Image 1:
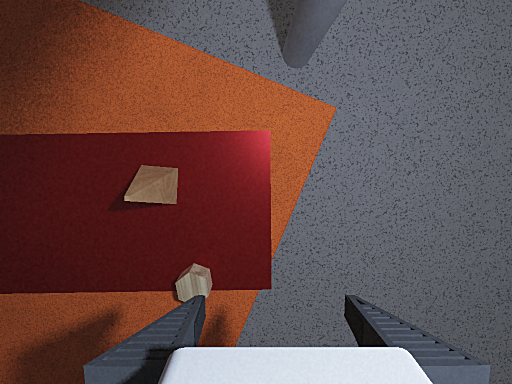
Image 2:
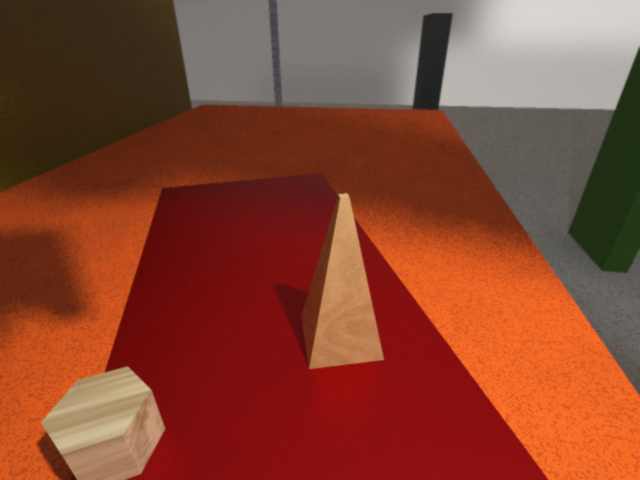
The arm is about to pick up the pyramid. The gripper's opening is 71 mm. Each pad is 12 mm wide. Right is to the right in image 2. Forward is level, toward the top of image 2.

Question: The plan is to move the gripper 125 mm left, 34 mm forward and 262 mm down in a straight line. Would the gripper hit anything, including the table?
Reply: Yes.
